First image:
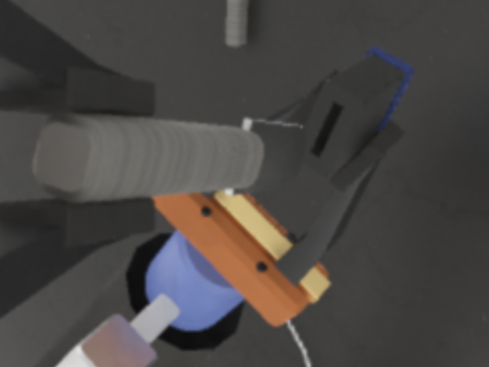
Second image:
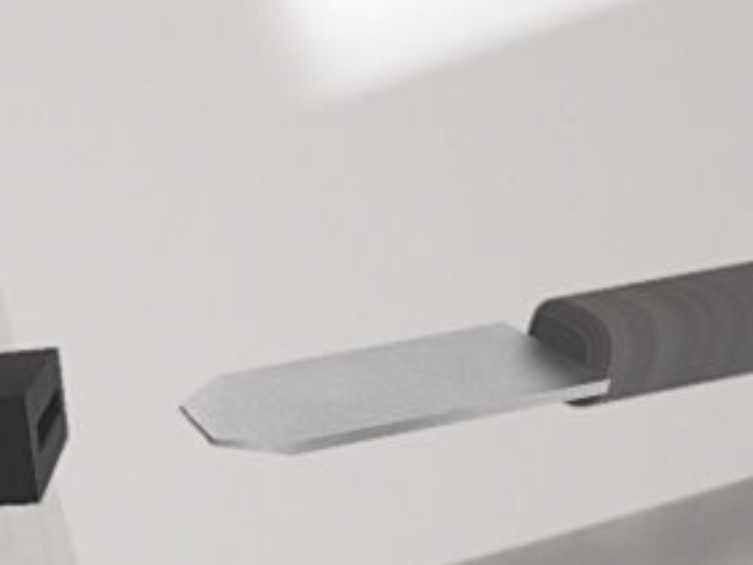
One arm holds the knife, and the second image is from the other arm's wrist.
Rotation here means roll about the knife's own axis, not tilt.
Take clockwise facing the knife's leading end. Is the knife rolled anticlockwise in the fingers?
yes

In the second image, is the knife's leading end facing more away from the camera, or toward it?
toward
